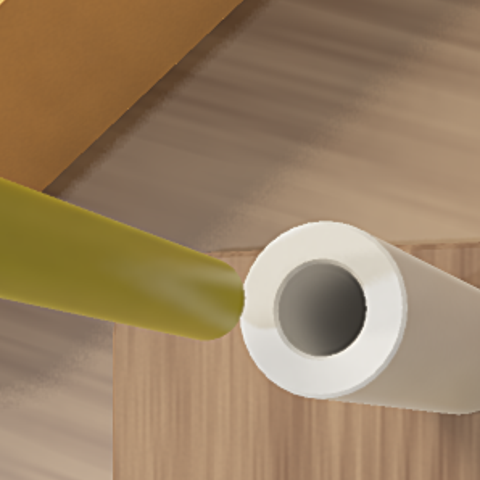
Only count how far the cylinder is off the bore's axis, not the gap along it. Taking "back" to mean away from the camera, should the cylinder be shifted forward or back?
forward

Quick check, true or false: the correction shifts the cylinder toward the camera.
True

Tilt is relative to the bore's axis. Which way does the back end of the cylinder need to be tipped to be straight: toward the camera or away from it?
The back end needs to be tipped away from the camera.

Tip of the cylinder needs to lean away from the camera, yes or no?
No
